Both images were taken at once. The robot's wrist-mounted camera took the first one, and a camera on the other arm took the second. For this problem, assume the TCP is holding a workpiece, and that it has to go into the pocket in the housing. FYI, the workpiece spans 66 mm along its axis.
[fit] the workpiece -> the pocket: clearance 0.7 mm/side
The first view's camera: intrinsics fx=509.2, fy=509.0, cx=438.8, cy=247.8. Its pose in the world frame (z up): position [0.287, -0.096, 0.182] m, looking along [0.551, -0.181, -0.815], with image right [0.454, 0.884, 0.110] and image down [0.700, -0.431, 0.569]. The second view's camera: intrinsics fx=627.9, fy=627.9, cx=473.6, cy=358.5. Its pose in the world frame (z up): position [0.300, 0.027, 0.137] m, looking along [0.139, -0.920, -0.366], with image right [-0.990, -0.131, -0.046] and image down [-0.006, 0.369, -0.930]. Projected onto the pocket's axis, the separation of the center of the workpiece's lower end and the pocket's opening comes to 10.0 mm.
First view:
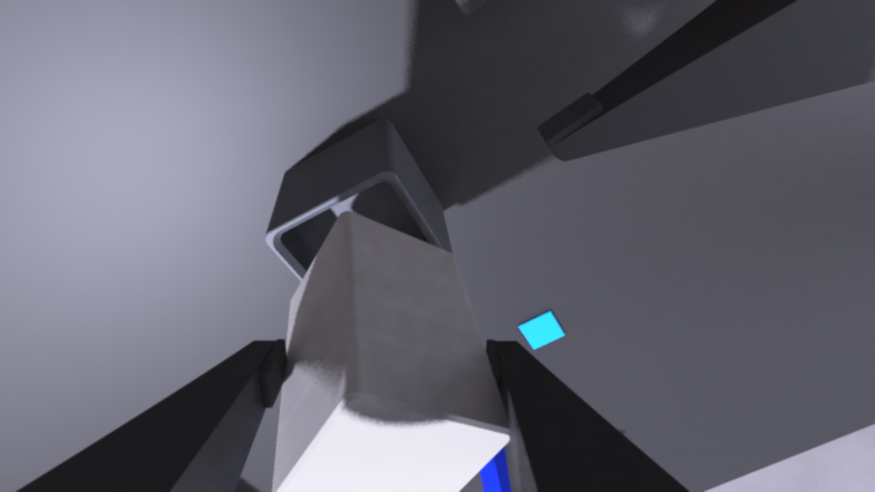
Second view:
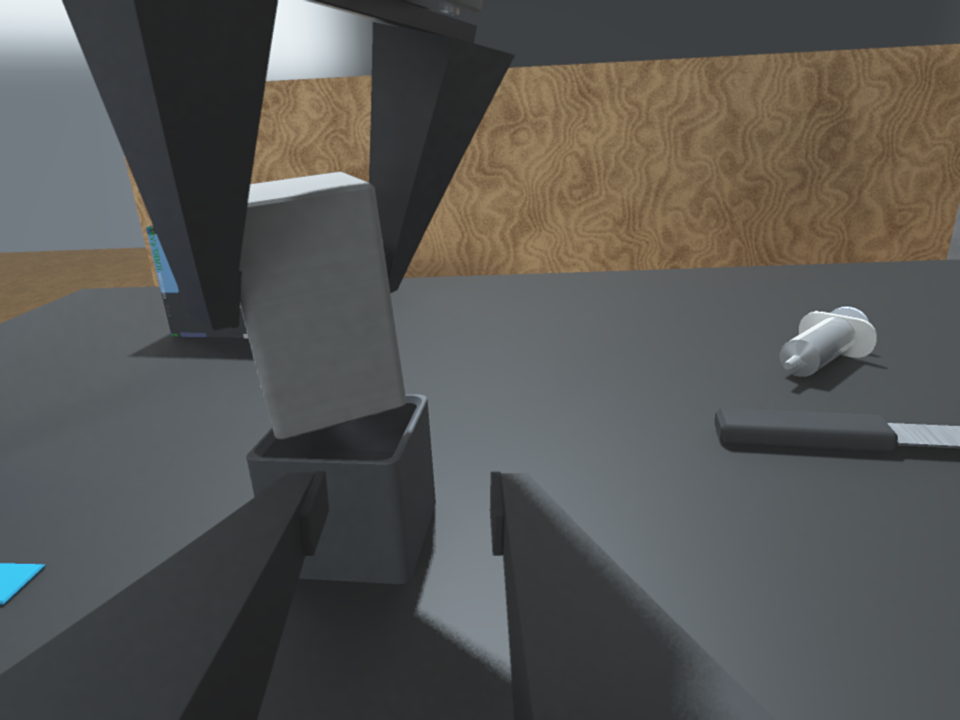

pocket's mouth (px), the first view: (365, 257)
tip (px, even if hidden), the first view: (372, 278)
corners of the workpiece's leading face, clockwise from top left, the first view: (344, 210), (453, 255), (395, 335), (291, 302)
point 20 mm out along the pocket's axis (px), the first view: (364, 296)
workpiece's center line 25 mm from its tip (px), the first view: (378, 334)
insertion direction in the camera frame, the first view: [-0.11, -0.57, 0.81]
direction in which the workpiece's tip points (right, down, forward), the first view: [-0.17, -0.57, 0.80]
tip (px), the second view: (331, 397)
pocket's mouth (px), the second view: (343, 423)
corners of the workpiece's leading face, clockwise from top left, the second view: (264, 390), (373, 363), (405, 406), (279, 440)
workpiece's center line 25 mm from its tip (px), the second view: (316, 325)
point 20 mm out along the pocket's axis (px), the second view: (336, 367)
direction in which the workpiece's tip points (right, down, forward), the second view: [0.09, 0.91, 0.40]
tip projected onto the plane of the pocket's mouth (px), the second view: (335, 425)
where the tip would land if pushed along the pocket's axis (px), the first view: (372, 260)
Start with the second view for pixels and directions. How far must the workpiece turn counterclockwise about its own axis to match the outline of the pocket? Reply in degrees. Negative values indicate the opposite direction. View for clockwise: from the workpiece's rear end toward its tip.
-31
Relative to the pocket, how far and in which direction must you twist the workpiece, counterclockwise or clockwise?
Twist it 31° clockwise.
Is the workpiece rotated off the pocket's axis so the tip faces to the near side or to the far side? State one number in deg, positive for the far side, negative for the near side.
2
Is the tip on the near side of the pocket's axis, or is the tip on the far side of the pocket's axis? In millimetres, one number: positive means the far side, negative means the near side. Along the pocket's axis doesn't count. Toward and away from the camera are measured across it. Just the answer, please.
-0.5
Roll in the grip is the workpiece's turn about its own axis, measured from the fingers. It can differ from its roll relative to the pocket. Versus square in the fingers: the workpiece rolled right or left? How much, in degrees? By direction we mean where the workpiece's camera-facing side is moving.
31° left
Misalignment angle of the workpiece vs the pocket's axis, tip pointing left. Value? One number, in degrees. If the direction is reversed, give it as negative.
-3
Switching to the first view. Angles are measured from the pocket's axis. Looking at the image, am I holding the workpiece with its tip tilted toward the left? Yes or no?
Yes
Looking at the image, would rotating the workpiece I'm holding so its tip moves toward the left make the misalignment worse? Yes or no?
Yes
